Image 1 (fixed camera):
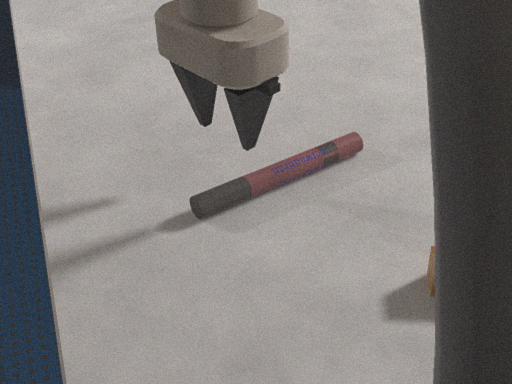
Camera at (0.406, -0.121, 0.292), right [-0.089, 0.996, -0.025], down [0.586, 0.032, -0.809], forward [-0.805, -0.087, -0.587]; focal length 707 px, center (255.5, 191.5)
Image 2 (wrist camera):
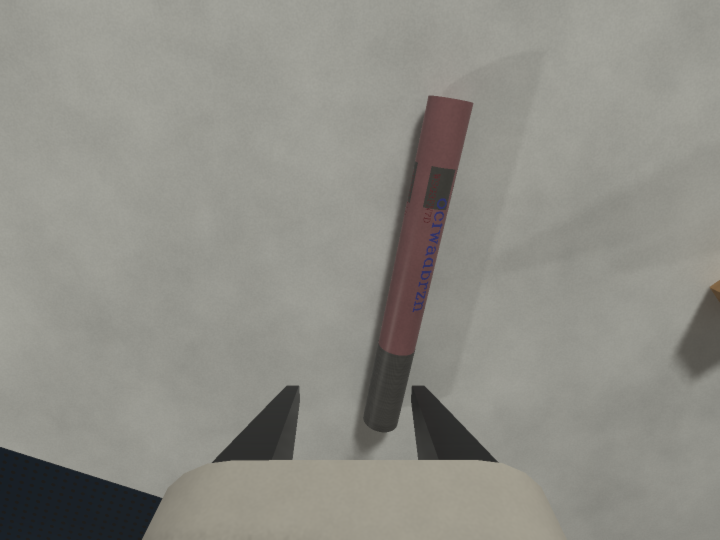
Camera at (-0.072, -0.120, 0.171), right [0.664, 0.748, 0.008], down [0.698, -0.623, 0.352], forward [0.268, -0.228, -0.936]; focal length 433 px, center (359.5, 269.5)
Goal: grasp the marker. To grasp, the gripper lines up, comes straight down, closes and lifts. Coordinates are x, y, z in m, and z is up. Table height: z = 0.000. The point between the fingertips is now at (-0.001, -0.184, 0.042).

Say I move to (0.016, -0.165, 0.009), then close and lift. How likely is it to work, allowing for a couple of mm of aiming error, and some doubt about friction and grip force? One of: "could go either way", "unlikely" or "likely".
could go either way
